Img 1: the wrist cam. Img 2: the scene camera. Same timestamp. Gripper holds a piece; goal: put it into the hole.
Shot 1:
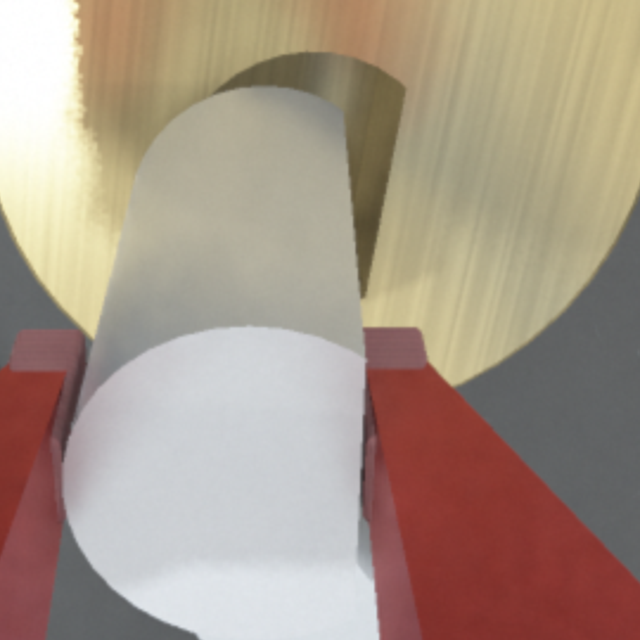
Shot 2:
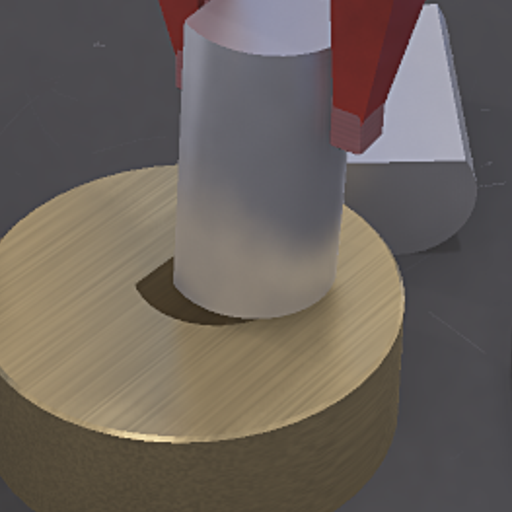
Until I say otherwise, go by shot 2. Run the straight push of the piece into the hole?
No. Tilt the piece's back end 2.7° left, pivoting on its tip. Roll it 8.1° clockwise, as seen from its back end. Shift the piece 7.1 mm left. Then push it straight in.
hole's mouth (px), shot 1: (308, 187)
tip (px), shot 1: (263, 217)
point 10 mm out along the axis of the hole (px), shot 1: (311, 213)
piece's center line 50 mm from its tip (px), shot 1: (254, 408)
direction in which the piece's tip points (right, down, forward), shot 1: [0.06, -0.54, 0.84]
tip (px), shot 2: (252, 264)
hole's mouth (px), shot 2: (218, 269)
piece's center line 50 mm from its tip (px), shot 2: (265, 72)
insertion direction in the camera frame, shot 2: [-0.11, 0.80, 0.60]
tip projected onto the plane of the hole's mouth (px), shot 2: (252, 270)
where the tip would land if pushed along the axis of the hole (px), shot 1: (262, 213)

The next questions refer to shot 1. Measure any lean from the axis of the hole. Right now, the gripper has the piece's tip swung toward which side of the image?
Right

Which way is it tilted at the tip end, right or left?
right

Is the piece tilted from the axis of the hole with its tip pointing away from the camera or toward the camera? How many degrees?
toward, 2.5°

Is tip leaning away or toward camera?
toward
